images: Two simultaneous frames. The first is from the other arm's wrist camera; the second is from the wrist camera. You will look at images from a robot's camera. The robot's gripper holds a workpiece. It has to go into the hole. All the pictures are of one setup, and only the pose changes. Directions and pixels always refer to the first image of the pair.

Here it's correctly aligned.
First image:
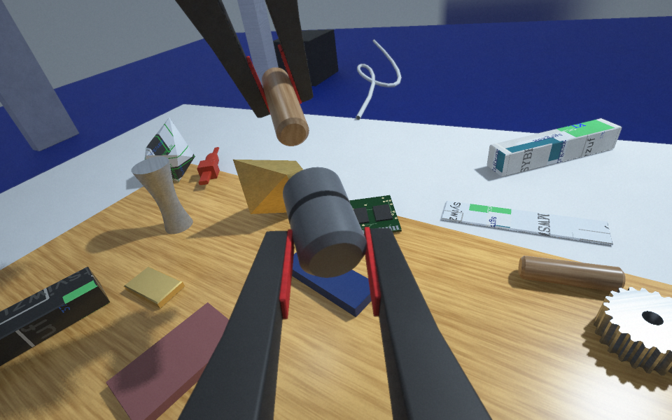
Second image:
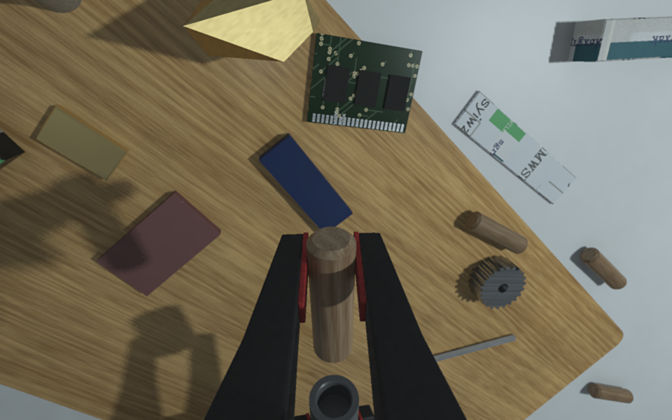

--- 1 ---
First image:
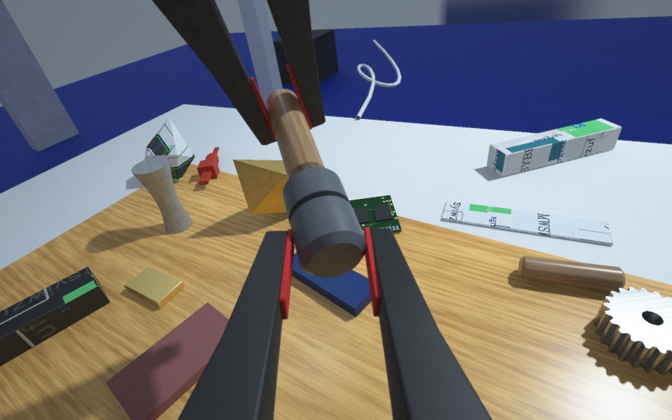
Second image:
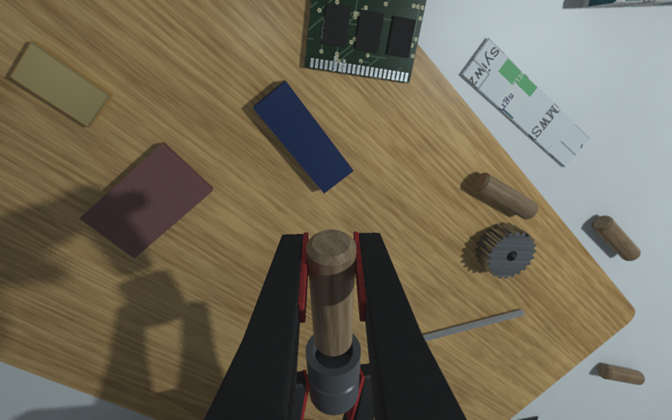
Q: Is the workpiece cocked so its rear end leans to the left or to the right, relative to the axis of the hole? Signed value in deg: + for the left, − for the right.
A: 0
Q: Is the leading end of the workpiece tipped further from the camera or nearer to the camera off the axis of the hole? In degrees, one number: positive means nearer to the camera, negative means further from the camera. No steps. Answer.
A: -5
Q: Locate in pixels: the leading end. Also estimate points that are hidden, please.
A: (308, 179)
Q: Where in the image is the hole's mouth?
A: (312, 191)

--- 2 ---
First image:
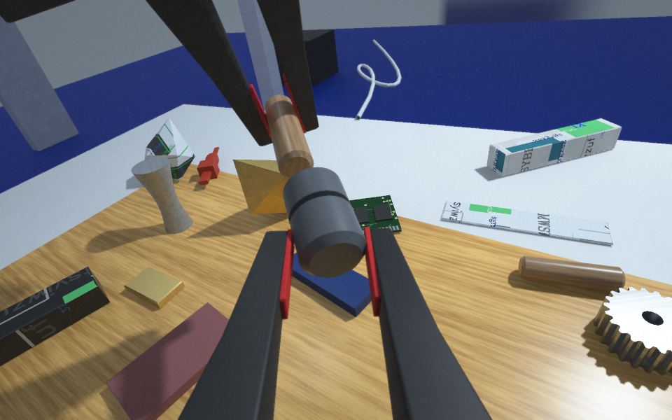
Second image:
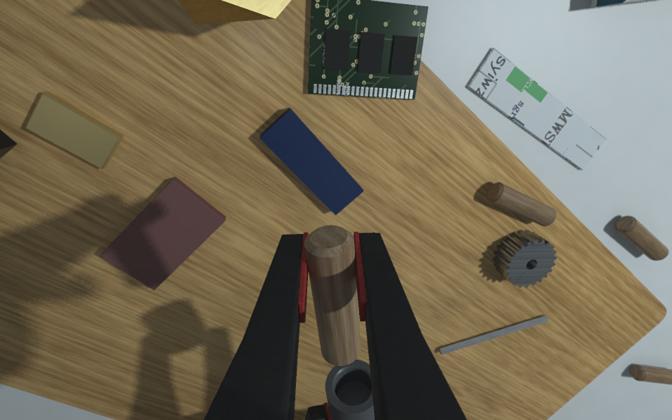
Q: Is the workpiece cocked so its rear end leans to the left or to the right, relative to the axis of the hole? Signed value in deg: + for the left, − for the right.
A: 0
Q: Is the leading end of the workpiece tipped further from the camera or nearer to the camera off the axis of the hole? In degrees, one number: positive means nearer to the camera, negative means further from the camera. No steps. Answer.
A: 3
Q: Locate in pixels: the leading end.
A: (297, 167)
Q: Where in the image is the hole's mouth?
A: (312, 191)

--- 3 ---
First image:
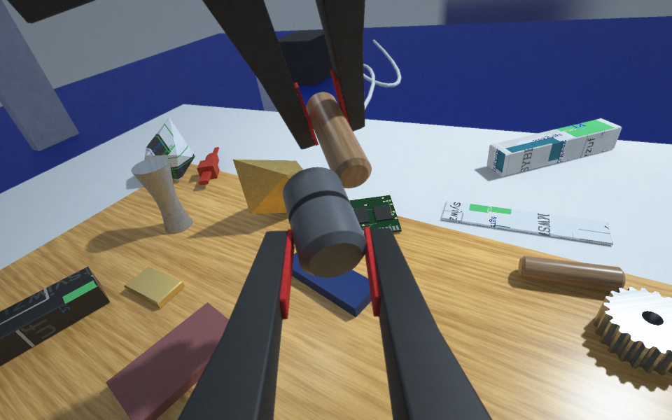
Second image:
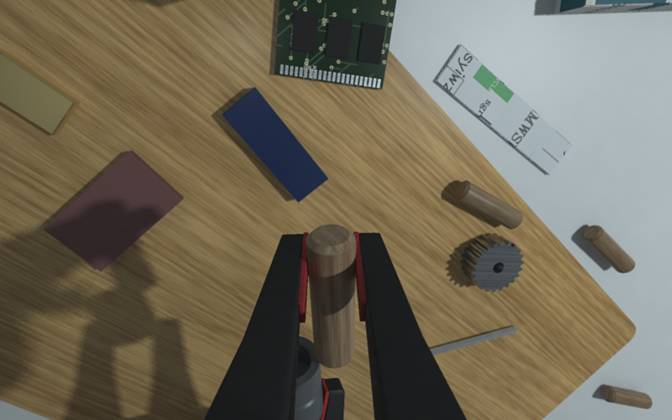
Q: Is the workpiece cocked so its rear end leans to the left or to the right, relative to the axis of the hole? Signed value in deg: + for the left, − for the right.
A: 0
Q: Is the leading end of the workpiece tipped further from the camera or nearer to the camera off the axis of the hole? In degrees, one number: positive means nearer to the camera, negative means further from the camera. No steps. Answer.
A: 0
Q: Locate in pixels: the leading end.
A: (354, 176)
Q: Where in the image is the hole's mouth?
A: (312, 191)

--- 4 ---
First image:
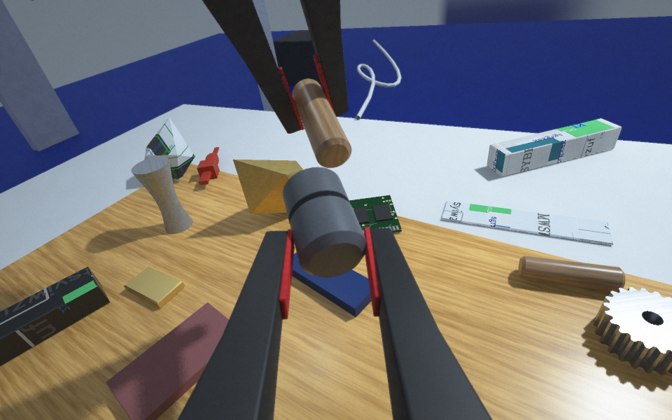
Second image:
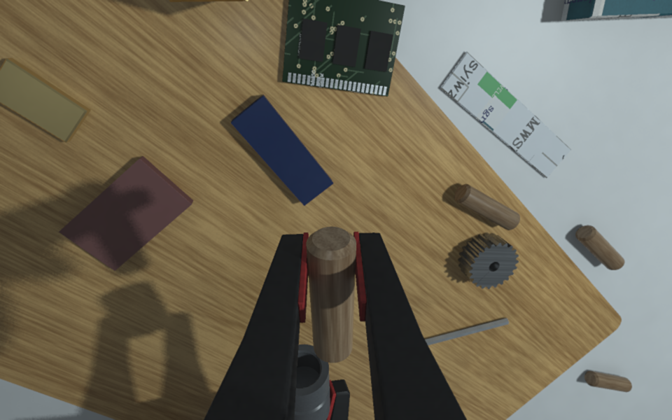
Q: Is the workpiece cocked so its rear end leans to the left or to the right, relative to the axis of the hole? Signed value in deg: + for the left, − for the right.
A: 0
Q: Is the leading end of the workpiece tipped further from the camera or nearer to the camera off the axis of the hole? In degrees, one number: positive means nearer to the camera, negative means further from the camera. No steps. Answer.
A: 0
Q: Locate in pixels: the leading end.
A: (335, 156)
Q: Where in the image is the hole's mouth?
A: (312, 191)
